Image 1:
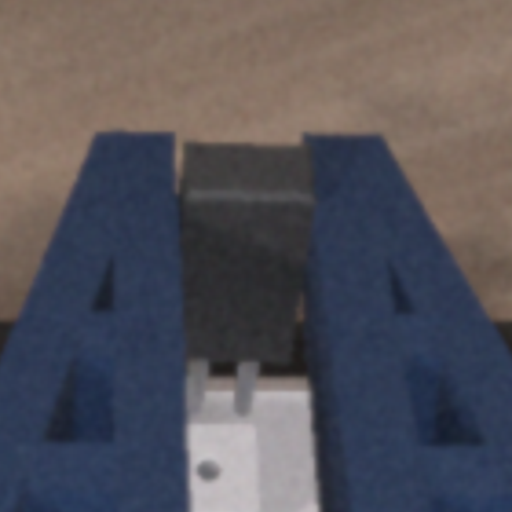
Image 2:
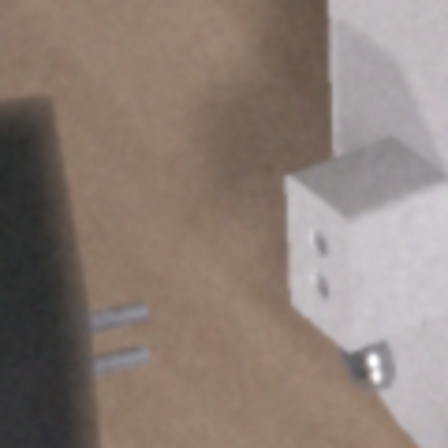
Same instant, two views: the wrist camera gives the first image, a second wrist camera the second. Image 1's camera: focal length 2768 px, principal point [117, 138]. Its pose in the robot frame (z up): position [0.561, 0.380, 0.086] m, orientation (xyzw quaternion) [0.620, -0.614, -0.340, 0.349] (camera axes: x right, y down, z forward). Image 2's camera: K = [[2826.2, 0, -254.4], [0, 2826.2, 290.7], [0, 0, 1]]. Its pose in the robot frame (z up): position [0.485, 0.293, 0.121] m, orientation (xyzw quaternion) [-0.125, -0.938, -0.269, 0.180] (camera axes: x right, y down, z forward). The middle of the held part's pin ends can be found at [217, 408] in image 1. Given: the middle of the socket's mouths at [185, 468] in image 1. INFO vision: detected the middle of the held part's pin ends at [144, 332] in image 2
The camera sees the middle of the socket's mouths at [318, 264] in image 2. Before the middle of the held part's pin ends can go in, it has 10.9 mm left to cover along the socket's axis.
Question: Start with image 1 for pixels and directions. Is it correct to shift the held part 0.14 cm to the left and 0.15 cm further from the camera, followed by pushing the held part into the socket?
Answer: No. Swing the held part's back end 10° nearer to the camera, pivoting on its leading end. Then make that move, and guide it straight in.
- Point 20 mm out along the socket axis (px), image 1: [199, 297]
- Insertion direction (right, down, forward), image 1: [-0.01, 0.52, 0.85]
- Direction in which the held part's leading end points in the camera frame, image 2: [0.96, -0.22, 0.15]
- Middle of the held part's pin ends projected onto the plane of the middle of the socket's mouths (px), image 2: [336, 257]
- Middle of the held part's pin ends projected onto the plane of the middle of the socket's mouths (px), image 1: [209, 495]
